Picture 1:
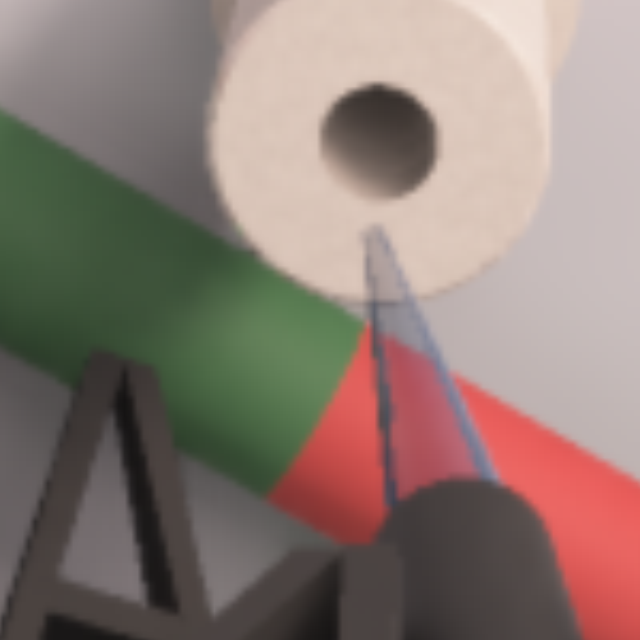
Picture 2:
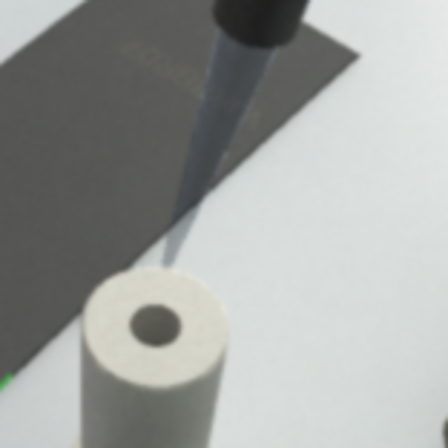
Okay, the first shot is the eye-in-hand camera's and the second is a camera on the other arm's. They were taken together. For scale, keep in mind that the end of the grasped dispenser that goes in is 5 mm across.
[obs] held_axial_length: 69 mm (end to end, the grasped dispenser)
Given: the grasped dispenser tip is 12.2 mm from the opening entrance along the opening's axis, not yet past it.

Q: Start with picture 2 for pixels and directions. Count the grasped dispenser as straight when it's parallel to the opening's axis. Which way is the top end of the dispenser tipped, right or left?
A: It's tipped right.

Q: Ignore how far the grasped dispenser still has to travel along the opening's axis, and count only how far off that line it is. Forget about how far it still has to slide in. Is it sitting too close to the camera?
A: Yes

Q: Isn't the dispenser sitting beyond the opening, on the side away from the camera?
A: No
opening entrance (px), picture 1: (378, 143)
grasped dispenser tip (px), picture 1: (373, 235)
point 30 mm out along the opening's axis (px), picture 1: (359, 329)
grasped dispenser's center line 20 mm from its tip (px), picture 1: (420, 410)
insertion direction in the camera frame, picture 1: [-0.02, -0.29, 0.96]
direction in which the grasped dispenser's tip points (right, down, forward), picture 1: [-0.14, -0.37, 0.92]
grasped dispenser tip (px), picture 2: (166, 264)
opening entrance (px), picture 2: (155, 325)
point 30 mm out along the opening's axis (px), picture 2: (172, 136)
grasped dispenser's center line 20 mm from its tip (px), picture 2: (212, 135)
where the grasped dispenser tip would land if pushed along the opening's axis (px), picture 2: (160, 332)
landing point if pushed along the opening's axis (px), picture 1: (380, 164)
